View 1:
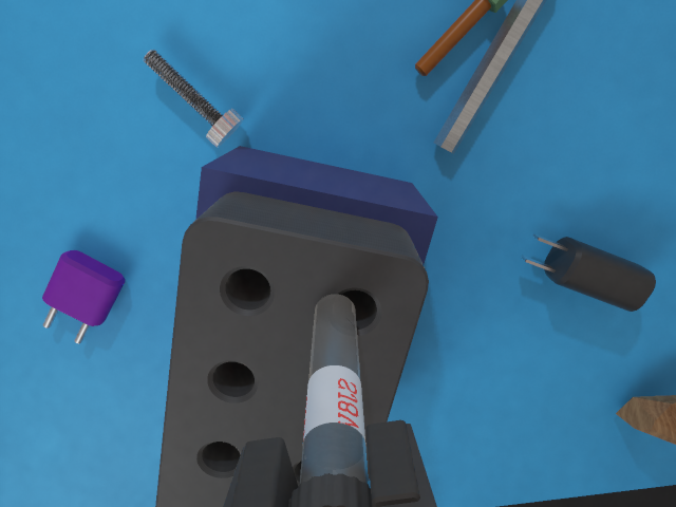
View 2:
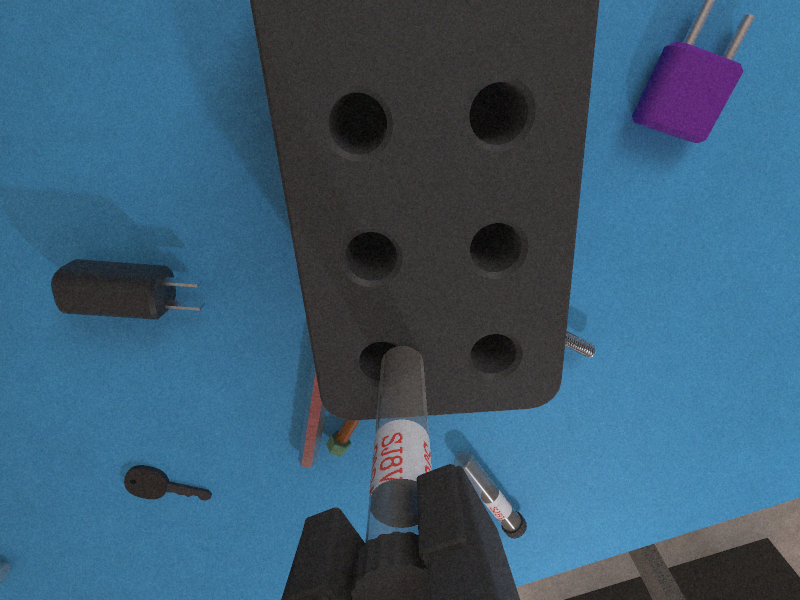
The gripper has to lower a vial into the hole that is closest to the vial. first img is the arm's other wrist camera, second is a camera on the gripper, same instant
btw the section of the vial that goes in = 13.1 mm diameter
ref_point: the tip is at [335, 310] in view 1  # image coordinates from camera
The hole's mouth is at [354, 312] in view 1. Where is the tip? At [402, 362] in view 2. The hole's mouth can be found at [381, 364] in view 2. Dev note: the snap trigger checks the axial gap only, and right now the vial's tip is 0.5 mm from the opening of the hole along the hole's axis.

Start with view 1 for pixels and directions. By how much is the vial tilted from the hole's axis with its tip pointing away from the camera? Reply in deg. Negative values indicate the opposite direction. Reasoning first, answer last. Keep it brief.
Tip at [335, 310]
50 mm back along its center line: [334, 427]
If it were straight, that would be at [332, 418]
The difference has a component of 9.9 px farther from the camera
At about 3.71 px/mm, that's 9.9 / 3.71 = 2.7 mm
Its tail end leans asin(2.7 / 50) = 3° that way, so its tip points closer to the camera
Answer: -3

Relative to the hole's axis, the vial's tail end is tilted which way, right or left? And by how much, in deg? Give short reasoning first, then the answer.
Tip at [335, 310]
50 mm back along its center line: [334, 427]
If it were straight, that would be at [332, 418]
The difference has a component of 1.8 px right
At about 4.58 px/mm, that's 1.8 / 4.58 = 0.4 mm
Its tail end leans asin(0.4 / 50) = 0° that way
Answer: 0 degrees

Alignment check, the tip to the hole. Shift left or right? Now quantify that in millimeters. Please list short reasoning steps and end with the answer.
Tip at [335, 310], hole at [354, 312]
Gap along the axis ≈ 0.5 mm
Pushed straight in, it lands at [335, 309]
Its miss has a component of 19.6 px left
Scale that way ≈ 3.08 px/mm
Offset = 19.6 / 3.08 = 6.4 mm
Answer: 6.4 mm right

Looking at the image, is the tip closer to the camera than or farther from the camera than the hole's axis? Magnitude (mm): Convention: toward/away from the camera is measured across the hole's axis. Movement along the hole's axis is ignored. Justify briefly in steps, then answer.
View 1: tip at [335, 310], hole at [354, 312]
View 2: tip at [402, 362], hole at [381, 364]
Let g be the gap along the axis, d the offset away from view 1's camera, and s the offset to the right in view 1
s ≈ -6.4 mm
In view 1 it looks -1.0 mm out along the axis: 0.47 g + 0.88 d + 0.04 s = -1.0
In view 2 it looks -0.7 mm out along the axis: 0.55 g - 0.78 d + 0.28 s = -0.7
Solving: g = 0.4 mm, d = -1.1 mm
Answer: 1.1 mm closer
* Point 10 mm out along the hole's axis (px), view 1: [355, 328]
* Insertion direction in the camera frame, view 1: [0.01, -0.33, 0.94]
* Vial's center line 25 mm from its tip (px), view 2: [402, 411]
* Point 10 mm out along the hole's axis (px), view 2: [381, 383]
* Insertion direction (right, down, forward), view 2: [-0.02, -0.43, 0.90]
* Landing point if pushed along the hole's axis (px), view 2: [402, 362]

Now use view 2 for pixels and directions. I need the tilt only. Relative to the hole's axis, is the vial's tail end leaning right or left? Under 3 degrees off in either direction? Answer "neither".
neither
